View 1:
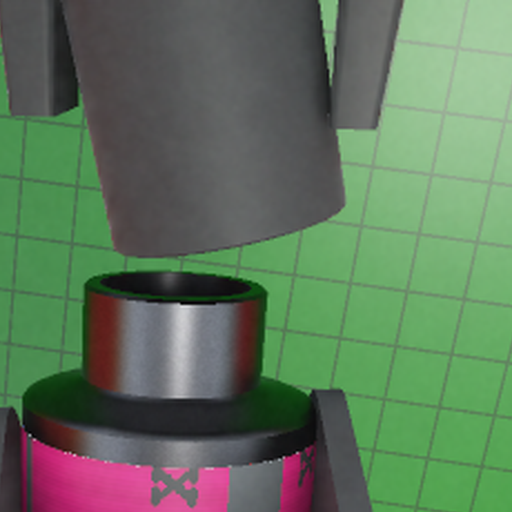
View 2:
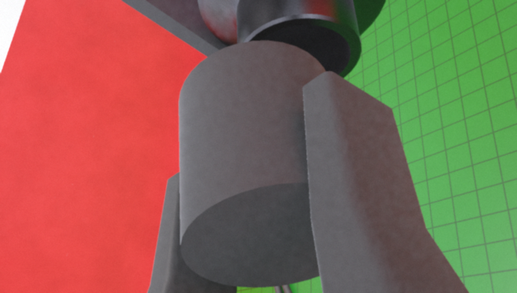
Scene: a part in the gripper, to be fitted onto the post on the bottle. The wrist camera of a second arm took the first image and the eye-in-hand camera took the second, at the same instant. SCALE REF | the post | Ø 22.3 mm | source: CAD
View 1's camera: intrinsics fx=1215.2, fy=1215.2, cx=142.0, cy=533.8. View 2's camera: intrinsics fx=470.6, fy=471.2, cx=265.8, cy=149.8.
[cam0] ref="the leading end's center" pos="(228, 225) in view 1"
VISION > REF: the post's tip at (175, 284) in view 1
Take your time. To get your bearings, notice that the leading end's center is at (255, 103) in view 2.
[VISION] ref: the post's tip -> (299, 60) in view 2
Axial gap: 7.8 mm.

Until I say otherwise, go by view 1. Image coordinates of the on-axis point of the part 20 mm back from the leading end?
(196, 39)

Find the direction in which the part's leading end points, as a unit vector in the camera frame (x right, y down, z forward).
[0.20, 0.90, 0.40]

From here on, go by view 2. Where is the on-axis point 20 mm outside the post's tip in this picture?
(310, 159)

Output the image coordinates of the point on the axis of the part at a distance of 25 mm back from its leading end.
(276, 224)

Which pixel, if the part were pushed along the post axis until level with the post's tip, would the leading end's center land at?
(254, 67)

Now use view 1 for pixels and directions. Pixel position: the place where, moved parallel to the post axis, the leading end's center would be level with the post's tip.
(224, 295)

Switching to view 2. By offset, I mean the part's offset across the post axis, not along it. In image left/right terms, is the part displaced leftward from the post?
Yes

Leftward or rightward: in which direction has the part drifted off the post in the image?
Leftward

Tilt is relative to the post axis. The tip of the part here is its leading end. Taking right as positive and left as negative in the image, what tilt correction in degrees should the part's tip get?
5°

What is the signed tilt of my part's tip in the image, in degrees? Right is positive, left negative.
-5°

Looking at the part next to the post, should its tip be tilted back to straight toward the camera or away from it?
Its tip should be tilted back toward the camera.

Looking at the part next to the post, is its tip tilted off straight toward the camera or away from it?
Its tip is tilted off away from the camera.

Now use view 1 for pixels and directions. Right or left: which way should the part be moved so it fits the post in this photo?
left

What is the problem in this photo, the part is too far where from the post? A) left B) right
B
